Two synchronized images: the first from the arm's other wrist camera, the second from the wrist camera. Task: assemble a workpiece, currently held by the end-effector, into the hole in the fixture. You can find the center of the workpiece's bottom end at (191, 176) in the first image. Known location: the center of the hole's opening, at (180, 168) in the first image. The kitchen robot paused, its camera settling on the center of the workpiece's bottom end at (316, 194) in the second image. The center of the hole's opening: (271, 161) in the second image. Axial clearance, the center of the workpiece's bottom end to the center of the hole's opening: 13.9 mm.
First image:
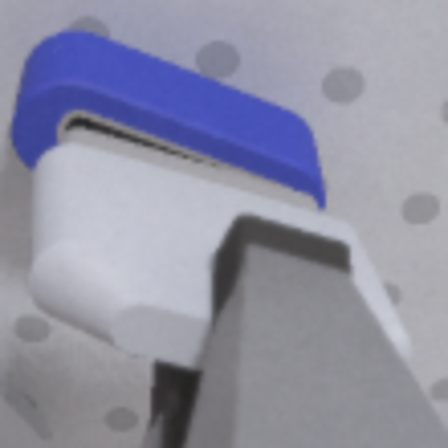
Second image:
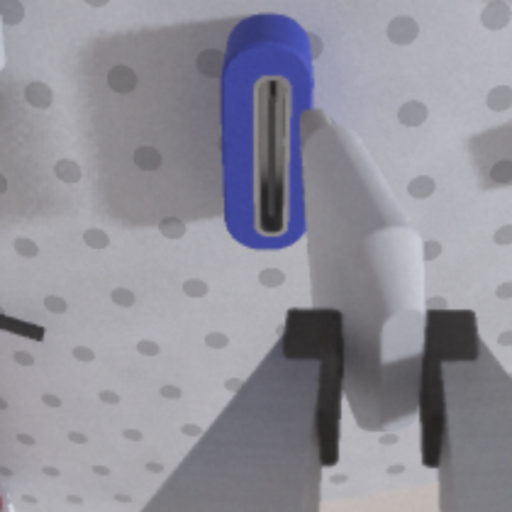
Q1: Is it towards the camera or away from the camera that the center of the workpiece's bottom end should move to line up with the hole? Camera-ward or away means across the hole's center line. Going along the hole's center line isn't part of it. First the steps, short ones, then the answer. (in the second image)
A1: The second image: leading end at (316, 194), hole at (271, 161)
The first image: leading end at (191, 176), hole at (180, 168)
Let g be the gap along the axis, d the offset away from the second image's camera, and s the offset to the right in the second image
s ≈ 8.0 mm
In the second image it looks 5.6 mm out along the axis: 0.54 g + 0.84 d - 0.05 s = 5.6
In the first image it looks 1.4 mm across the axis (right is positive): 0.92 d + 0.39 s = 1.4
Solving: g = 14.0 mm, d = -1.9 mm
Answer: Away
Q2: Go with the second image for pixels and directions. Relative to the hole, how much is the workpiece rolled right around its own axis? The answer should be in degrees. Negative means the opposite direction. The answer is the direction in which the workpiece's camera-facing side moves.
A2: -4
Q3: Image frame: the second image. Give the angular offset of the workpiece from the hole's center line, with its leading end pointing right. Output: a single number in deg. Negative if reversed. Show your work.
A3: Leading end at (316, 194)
30 mm back along its center line: (370, 311)
If it were straight, that would be at (327, 316)
The difference has a component of 43.1 px right
At about 7.03 px/mm, that's 43.1 / 7.03 = 6.1 mm
Its tail end leans asin(6.1 / 30) = 12° that way, so its leading end points left
Answer: -12
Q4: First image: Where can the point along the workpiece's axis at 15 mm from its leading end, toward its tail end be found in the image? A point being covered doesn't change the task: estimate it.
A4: (204, 227)
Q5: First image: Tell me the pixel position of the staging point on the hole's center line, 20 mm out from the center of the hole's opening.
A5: (182, 255)
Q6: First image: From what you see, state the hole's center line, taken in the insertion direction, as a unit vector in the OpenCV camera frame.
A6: [-0.06, -0.67, 0.74]
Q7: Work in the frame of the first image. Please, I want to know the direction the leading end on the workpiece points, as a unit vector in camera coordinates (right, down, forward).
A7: [-0.14, -0.52, 0.84]
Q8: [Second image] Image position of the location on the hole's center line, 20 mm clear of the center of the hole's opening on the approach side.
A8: (271, 225)
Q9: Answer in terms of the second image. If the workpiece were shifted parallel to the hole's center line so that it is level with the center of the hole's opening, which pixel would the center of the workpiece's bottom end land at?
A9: (312, 152)
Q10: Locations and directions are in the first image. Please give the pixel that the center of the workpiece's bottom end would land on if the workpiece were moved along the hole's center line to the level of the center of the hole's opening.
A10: (189, 119)
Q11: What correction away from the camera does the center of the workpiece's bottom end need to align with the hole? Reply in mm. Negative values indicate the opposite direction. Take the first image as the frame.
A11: 8.1
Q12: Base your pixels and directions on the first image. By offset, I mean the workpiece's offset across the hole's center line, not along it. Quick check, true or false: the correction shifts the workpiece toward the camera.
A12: False
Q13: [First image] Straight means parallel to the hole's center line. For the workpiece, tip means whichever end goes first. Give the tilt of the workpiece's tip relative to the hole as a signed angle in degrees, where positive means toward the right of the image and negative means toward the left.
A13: -5°
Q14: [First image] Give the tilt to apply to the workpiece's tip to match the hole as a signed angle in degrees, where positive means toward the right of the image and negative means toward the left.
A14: +5°
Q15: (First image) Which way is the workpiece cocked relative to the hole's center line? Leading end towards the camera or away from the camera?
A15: Away
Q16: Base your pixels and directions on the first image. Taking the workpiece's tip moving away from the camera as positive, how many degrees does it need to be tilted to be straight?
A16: -11°
